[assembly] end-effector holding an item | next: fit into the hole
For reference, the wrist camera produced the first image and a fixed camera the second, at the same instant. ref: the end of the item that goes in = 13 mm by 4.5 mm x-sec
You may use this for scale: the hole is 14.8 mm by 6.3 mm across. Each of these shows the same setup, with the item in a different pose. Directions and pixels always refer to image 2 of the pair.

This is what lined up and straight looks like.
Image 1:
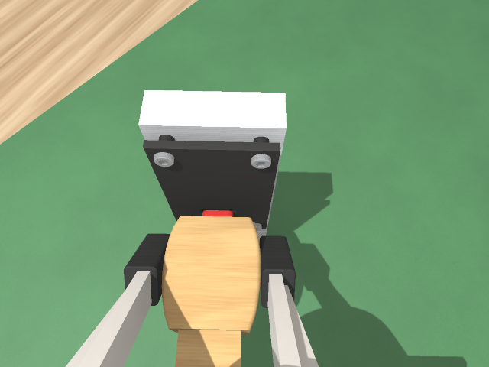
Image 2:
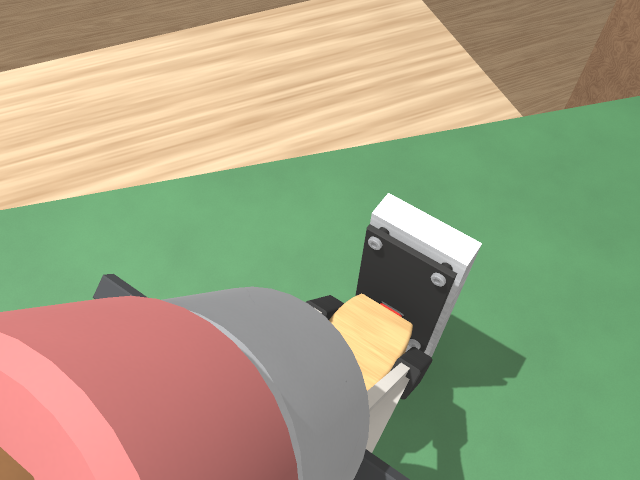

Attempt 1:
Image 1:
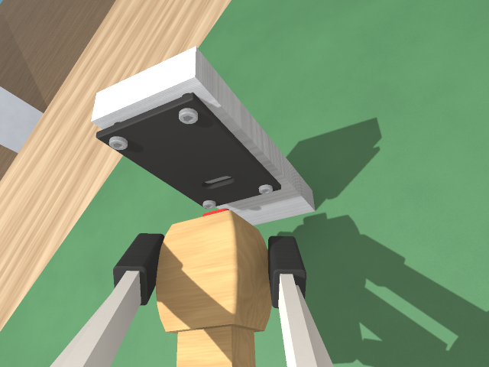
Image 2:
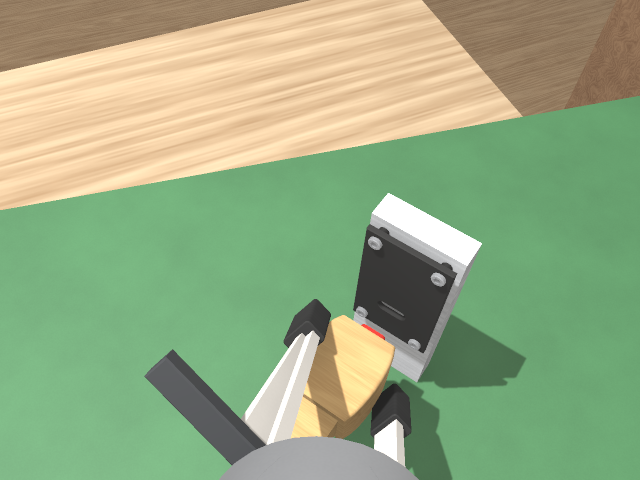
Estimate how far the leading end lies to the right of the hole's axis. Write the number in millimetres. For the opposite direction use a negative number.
-0.8
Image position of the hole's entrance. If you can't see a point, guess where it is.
(391, 310)
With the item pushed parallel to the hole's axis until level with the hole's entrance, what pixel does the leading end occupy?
(389, 309)
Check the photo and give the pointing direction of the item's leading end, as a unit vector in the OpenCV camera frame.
[0.57, -0.66, 0.49]

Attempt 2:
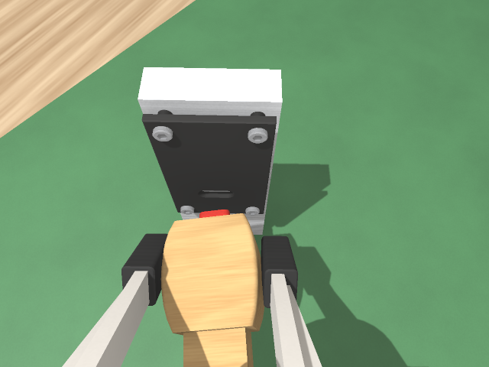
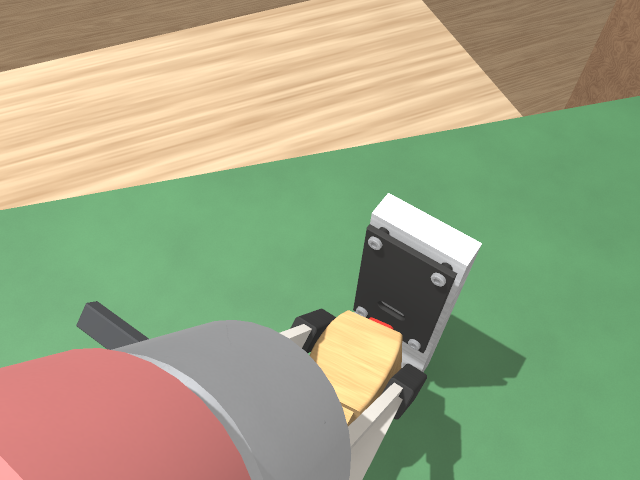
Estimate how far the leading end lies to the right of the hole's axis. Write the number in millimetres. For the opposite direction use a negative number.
-0.1
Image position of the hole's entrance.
(391, 310)
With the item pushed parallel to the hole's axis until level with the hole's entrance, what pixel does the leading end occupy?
(389, 311)
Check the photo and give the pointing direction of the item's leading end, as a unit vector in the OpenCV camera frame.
[0.50, -0.72, 0.49]

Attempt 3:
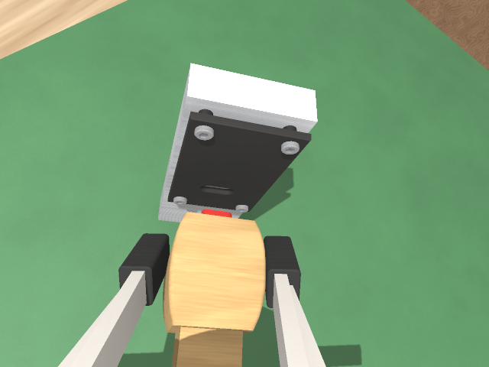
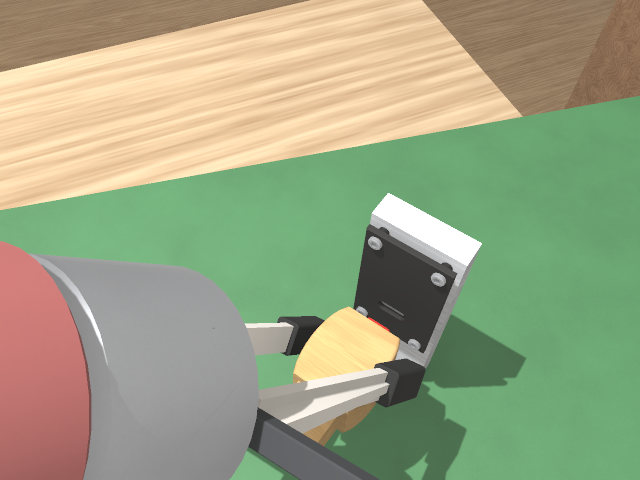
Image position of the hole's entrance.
(391, 310)
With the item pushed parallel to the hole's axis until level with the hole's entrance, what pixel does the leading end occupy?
(391, 307)
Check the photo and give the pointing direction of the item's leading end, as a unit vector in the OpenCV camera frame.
[0.59, -0.63, 0.51]

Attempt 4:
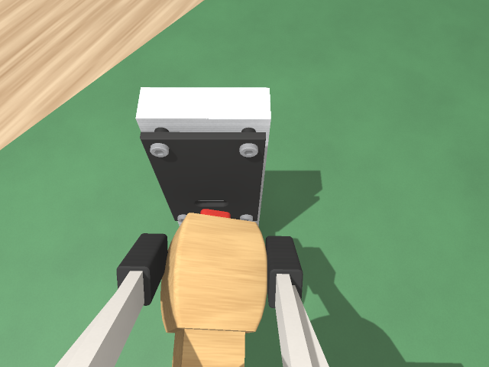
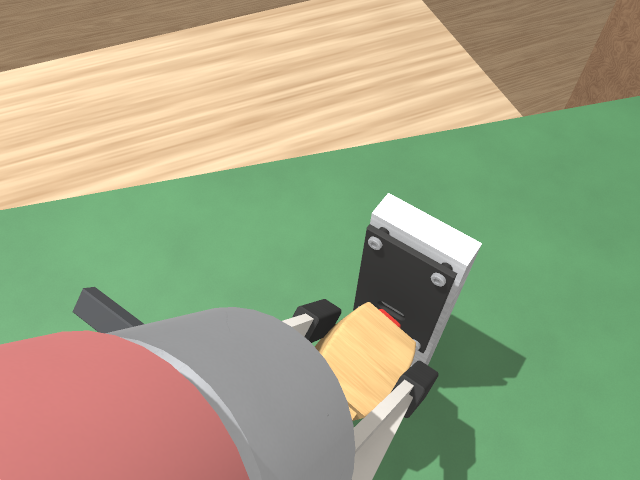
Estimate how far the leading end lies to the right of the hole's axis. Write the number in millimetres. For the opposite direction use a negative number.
1.5
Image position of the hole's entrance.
(391, 310)
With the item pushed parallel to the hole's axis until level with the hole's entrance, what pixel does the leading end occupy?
(398, 306)
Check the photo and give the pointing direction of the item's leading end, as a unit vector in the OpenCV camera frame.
[0.59, -0.67, 0.46]

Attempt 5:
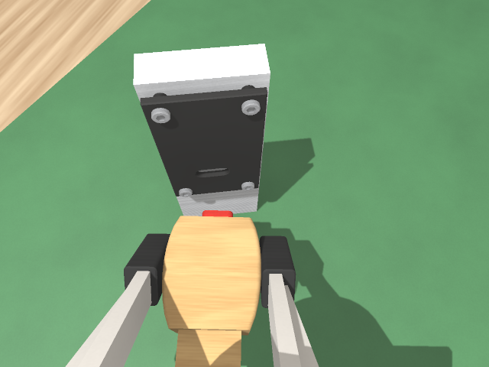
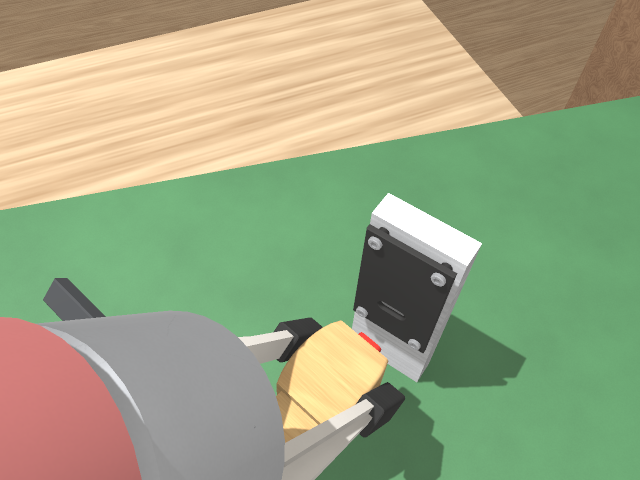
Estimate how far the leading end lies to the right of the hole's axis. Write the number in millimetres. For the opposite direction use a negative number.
0.6
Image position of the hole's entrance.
(391, 310)
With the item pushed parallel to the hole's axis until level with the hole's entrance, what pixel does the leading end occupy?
(392, 310)
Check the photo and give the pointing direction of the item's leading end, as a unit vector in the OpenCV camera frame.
[0.67, -0.59, 0.44]
